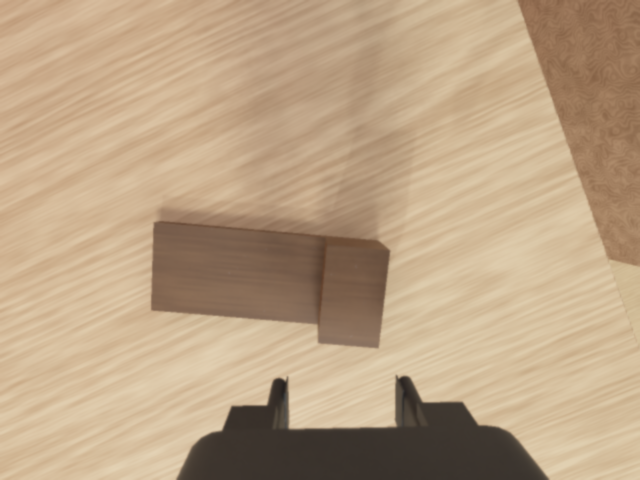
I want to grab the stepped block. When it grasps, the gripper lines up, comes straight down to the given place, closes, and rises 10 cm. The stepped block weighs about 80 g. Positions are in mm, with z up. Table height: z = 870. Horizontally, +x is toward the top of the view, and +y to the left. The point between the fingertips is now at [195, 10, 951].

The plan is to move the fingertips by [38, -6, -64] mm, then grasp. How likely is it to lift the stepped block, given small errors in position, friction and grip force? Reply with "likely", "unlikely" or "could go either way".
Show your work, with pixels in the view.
Open fingertips: [305, 282] and [384, 281]
Their height above the table: 17 mm
Way in: clear.
The fingers overlap it by 22 mm from their tips.
Width at the pads: 36 mm
Once gripped, the pads press on it head-on.
Weight: about 80 g
Center of mass: [300, 281], 31 mm horizontally from the middle of where it's gripped
The pads can hold that.
Answer: likely
